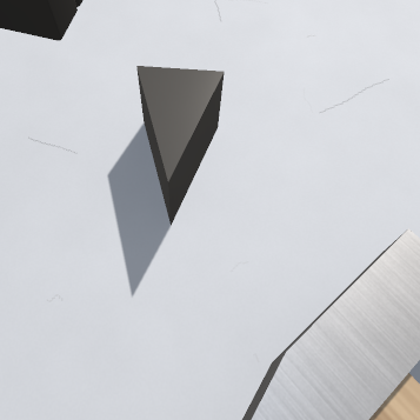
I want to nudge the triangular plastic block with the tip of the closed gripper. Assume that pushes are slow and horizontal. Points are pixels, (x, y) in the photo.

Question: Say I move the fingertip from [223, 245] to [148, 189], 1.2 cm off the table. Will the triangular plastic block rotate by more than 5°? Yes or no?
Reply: Yes
